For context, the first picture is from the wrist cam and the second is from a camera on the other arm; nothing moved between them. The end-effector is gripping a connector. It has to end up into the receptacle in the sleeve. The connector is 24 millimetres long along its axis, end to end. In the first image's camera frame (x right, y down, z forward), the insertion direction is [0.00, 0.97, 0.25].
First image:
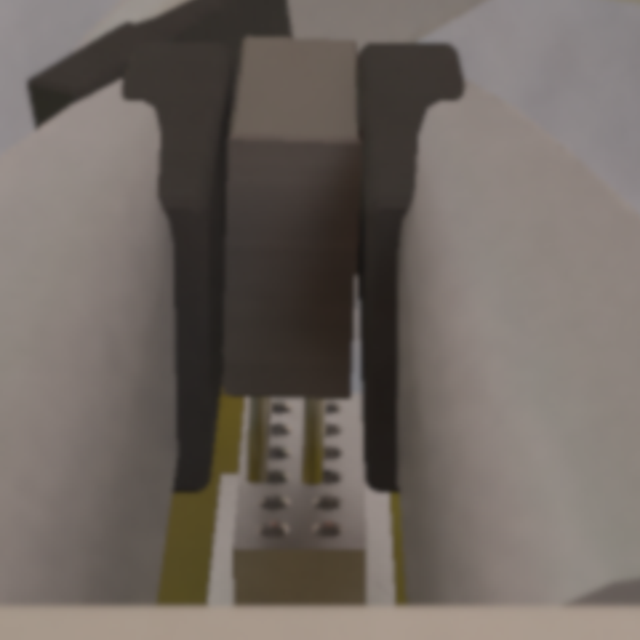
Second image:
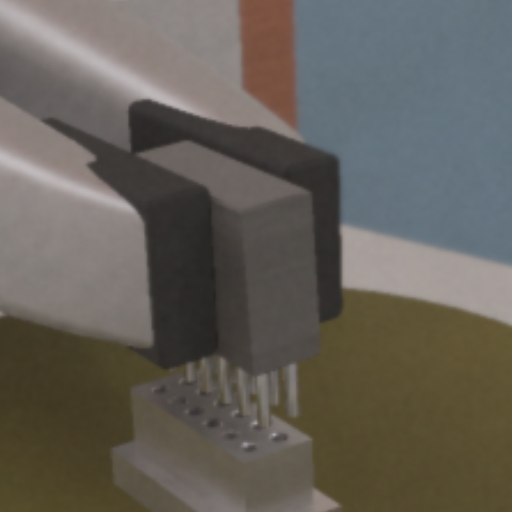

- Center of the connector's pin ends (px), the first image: (287, 418)
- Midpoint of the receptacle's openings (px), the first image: (302, 464)
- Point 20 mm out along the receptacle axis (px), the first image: (300, 184)
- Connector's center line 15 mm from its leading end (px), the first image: (294, 210)
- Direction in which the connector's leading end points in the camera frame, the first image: [-0.04, 0.97, 0.25]
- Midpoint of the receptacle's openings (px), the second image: (218, 412)
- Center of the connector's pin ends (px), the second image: (231, 390)
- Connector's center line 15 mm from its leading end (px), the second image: (220, 256)
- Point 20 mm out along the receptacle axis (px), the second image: (208, 232)
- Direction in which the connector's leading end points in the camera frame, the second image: [0.05, 0.89, 0.45]
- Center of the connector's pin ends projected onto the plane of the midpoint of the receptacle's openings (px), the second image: (232, 414)
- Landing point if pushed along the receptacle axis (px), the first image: (287, 455)

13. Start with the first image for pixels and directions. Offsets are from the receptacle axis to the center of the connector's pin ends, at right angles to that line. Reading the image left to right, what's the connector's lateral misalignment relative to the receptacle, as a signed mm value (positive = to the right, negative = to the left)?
-1 mm

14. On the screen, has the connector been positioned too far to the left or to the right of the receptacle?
It has been positioned too far to the left.

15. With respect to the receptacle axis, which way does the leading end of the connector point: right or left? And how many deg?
2° left

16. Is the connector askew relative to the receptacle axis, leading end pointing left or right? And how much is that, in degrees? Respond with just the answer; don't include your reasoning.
2° left

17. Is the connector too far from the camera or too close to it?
Too far from the camera, by 1 mm.

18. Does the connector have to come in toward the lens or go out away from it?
in

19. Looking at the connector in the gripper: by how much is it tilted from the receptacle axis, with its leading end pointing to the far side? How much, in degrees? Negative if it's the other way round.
0
